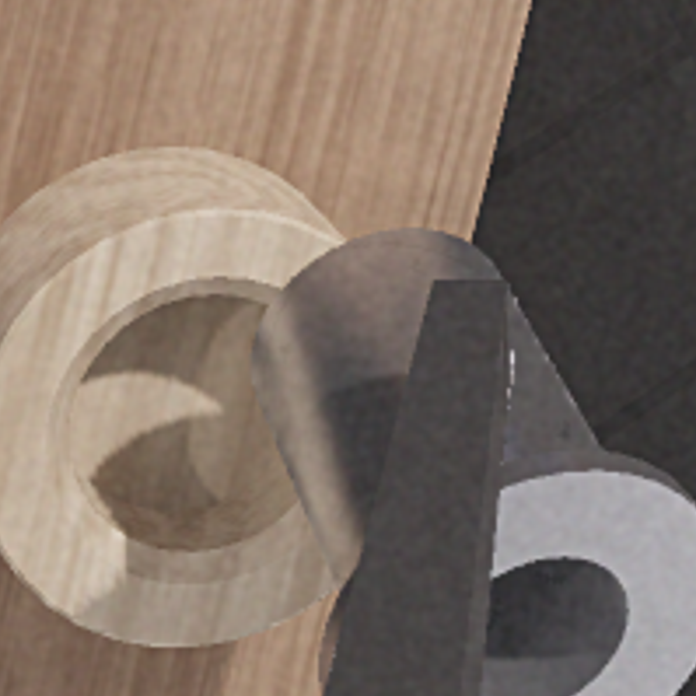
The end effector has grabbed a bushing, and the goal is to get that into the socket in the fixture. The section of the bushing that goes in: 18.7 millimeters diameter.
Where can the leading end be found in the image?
(382, 340)
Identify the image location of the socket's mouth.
(208, 431)
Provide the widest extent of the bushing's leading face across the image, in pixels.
273 px
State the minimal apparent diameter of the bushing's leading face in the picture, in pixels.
202 px
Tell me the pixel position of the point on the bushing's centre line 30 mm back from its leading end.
(528, 633)
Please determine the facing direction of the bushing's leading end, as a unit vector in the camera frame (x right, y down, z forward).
[-0.40, -0.45, 0.80]
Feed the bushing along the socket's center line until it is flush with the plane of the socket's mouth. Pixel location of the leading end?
(361, 317)
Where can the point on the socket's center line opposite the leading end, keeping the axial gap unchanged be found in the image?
(225, 459)
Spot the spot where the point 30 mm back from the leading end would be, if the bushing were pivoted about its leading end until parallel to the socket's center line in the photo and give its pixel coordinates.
(510, 488)
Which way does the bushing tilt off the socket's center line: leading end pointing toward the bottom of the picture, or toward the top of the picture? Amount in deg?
up, 19.5°
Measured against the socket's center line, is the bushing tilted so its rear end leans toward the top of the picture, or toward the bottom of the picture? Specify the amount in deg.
down, 19.5°
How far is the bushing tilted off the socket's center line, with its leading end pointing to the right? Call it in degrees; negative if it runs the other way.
-3.0
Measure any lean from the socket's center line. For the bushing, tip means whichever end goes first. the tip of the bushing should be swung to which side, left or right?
right
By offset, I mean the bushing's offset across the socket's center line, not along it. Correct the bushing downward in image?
Yes
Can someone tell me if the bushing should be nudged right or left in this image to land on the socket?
It should be nudged left.
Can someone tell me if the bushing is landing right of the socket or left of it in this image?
It's landing right of it.
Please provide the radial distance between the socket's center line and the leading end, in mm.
13.2 mm
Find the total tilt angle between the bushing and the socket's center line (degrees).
19.7°
